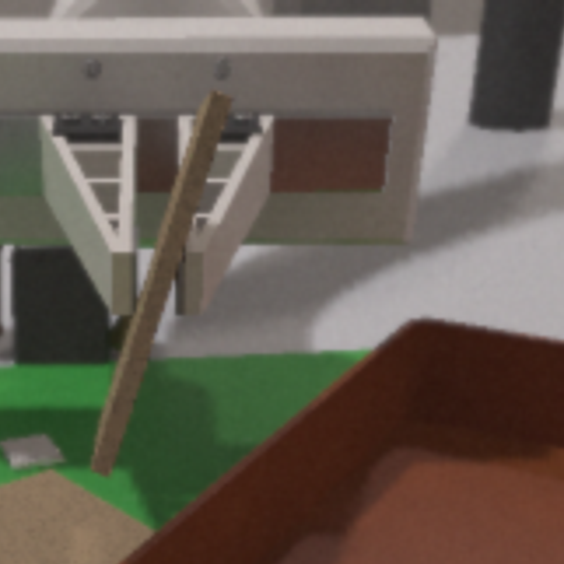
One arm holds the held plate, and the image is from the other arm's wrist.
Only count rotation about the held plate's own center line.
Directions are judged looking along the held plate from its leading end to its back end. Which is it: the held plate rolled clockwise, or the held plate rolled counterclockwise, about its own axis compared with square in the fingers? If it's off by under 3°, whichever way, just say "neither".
Clockwise
